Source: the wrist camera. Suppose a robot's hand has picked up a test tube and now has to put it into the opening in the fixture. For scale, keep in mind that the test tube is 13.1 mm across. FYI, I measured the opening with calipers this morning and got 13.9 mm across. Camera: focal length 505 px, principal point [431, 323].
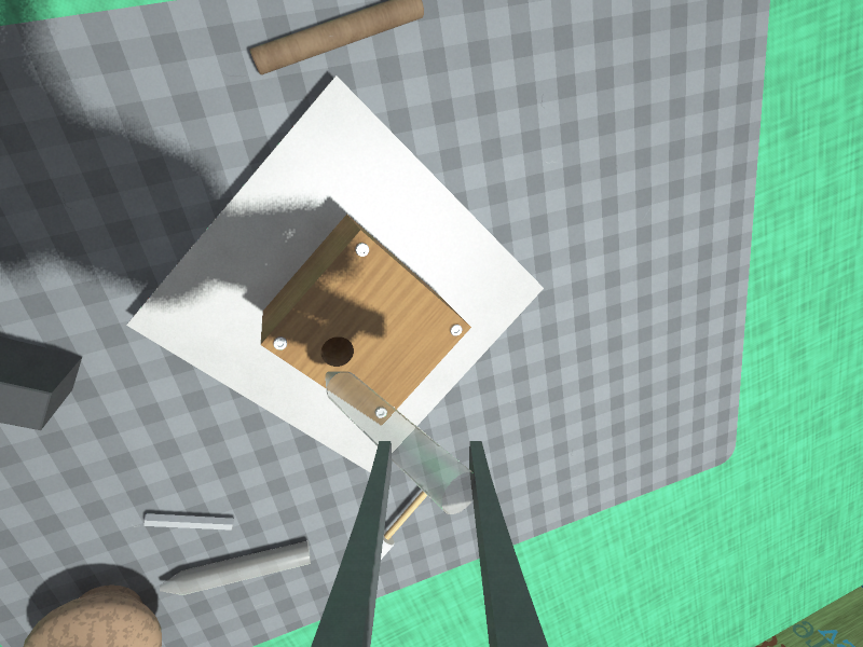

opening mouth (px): [337, 351]
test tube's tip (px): [328, 375]
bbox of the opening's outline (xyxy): [320, 336, 353, 366]
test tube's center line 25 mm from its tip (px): [358, 402]
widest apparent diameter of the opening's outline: 33 px
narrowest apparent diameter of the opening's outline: 29 px
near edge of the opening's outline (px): [333, 337]
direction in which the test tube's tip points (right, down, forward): [-0.59, -0.31, 0.75]
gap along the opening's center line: 15.2 mm
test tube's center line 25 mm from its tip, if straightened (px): [335, 405]
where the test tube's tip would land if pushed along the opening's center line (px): [325, 359]

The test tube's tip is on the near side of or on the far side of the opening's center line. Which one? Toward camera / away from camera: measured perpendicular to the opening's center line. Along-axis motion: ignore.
far side

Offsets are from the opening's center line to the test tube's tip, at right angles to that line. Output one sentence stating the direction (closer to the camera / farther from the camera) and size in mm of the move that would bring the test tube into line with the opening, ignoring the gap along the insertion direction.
Move it 2.1 mm closer to the camera.

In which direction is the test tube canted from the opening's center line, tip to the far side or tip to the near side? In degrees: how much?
5 degrees to the near side
